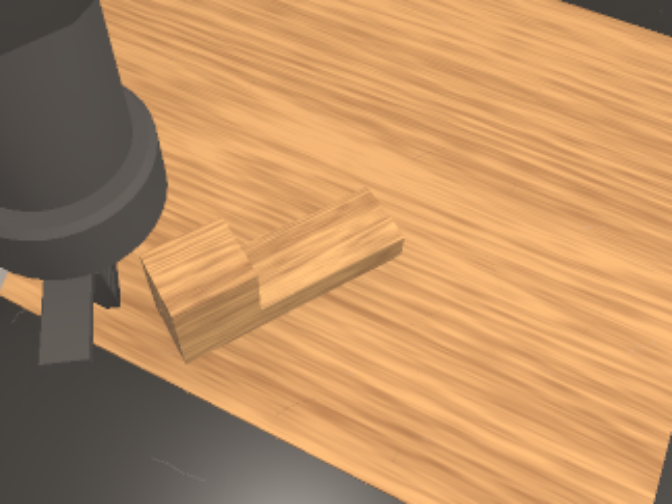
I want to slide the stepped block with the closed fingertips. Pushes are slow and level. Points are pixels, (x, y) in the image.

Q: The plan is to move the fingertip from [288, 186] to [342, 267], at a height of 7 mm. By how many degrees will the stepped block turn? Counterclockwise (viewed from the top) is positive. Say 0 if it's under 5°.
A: -30
